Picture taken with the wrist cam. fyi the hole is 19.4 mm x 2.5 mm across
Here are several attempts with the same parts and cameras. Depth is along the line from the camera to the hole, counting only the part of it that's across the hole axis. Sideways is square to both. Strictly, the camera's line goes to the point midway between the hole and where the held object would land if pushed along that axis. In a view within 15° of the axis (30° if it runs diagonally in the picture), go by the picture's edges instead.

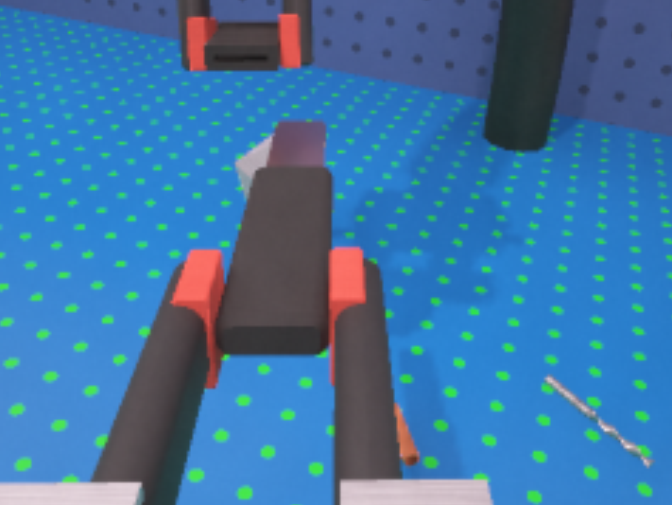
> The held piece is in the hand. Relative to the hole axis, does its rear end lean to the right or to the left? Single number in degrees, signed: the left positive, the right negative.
-1

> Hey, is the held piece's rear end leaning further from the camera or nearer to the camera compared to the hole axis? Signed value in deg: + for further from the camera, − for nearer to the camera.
0

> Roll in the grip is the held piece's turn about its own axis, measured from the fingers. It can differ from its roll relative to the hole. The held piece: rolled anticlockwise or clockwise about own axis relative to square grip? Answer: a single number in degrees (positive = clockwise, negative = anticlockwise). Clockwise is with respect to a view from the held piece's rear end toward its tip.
0

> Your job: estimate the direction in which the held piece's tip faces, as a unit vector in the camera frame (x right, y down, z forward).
[0.00, -0.42, 0.91]

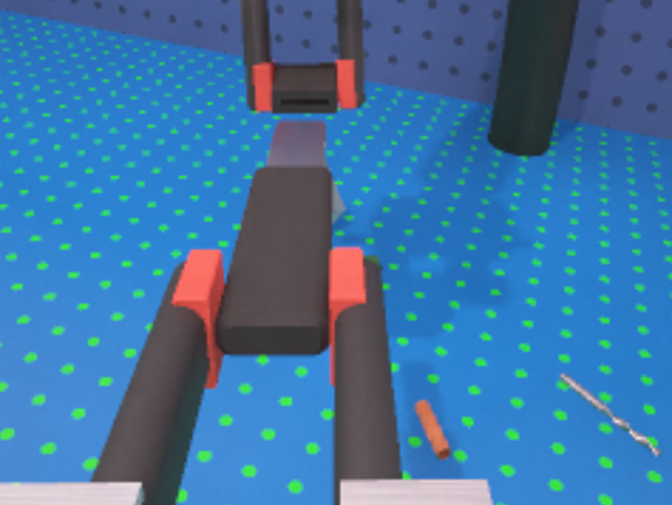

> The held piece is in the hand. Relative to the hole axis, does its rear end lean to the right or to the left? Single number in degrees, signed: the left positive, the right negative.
0

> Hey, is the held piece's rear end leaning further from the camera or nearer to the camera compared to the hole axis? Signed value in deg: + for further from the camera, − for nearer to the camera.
0

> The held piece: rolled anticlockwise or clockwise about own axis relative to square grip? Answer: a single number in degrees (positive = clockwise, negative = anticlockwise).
0

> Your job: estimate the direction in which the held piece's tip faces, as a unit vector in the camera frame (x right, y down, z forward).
[0.00, -0.42, 0.91]

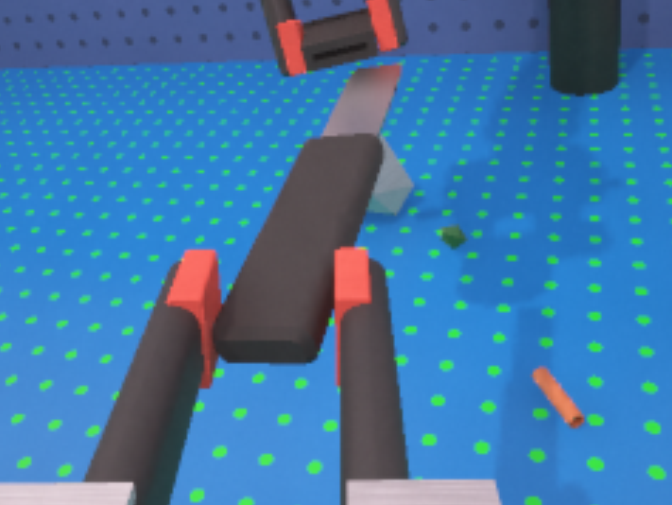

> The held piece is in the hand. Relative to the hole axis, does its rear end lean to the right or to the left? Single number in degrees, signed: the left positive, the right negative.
13

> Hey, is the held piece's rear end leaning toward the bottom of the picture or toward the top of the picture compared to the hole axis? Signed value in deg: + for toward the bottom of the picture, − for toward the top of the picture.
12

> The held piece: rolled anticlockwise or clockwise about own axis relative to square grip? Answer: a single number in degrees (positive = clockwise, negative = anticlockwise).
-13

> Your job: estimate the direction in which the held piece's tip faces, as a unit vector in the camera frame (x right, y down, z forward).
[0.23, -0.58, 0.78]

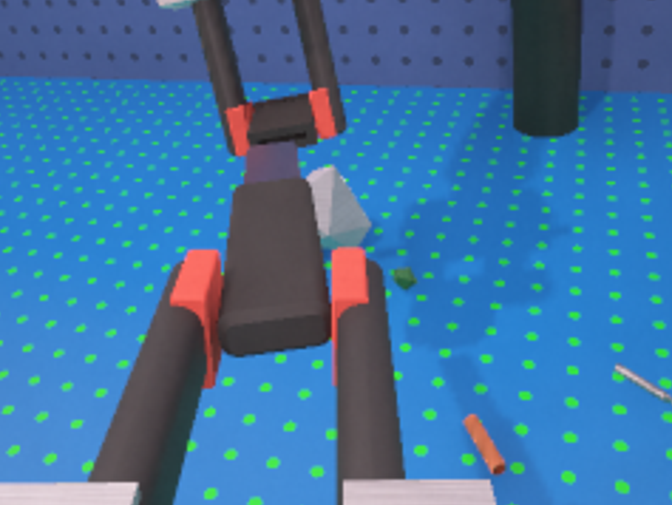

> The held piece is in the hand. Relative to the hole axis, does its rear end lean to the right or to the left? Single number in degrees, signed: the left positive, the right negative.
-4

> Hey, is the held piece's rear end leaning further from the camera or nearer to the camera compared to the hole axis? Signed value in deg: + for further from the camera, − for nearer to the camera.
-5

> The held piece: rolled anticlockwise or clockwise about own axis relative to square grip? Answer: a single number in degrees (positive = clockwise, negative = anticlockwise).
-5

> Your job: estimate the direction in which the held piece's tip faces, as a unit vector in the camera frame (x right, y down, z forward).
[-0.10, -0.35, 0.93]

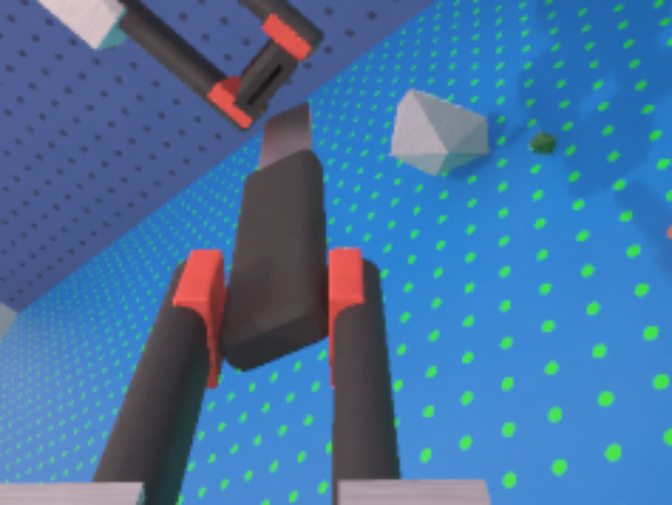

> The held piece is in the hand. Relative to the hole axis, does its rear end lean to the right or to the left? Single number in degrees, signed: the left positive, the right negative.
-2

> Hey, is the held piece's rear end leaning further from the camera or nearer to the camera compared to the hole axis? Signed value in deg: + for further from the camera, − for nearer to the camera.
1

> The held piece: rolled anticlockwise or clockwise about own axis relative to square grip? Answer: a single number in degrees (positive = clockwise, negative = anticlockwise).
-26

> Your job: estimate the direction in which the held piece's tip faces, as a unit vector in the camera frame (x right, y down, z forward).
[-0.04, -0.46, 0.89]

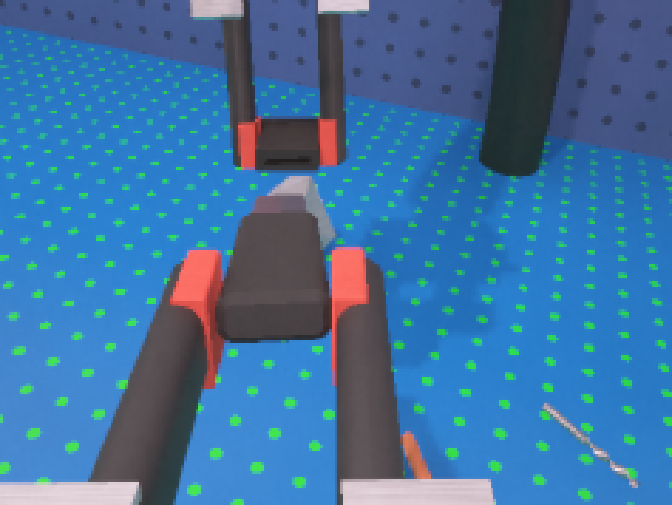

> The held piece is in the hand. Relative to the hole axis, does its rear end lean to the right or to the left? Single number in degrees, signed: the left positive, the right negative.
-1

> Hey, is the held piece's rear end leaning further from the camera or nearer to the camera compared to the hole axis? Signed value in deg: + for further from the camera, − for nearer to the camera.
-16

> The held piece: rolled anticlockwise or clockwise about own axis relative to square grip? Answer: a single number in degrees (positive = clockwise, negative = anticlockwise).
-1

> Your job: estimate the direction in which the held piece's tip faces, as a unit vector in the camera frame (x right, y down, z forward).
[-0.07, -0.18, 0.98]

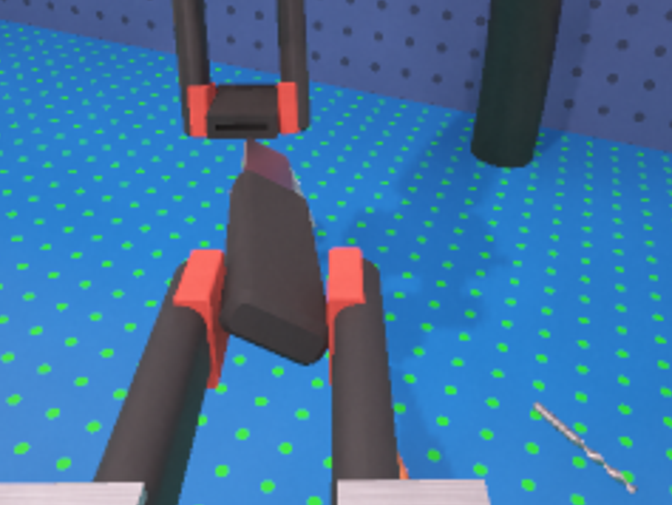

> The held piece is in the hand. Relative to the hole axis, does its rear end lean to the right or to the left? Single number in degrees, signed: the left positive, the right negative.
-4

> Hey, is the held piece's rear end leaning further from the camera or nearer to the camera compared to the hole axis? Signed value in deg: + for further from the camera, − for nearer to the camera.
-7

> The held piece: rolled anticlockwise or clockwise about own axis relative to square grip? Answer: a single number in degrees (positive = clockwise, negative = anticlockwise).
31

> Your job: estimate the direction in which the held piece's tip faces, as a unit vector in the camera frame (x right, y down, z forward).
[-0.11, -0.34, 0.93]

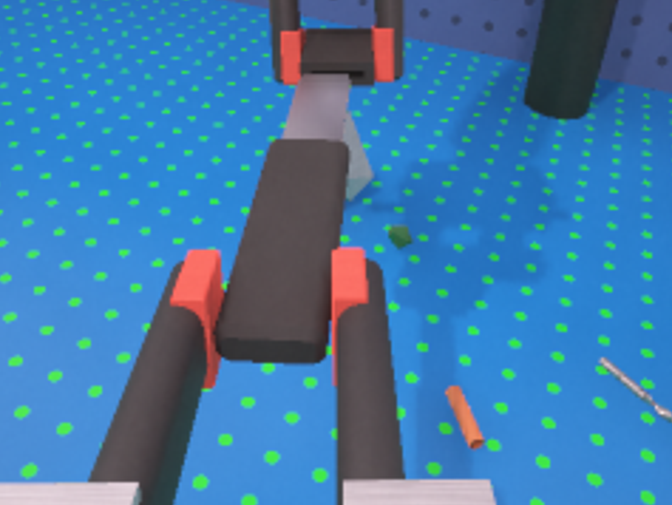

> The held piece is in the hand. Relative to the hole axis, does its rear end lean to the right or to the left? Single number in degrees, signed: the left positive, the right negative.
2

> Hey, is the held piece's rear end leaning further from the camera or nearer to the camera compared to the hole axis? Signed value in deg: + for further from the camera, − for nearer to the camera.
5

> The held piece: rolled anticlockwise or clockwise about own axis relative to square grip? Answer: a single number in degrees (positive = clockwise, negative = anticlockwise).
0

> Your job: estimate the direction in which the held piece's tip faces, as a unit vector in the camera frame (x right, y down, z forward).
[0.07, -0.56, 0.82]
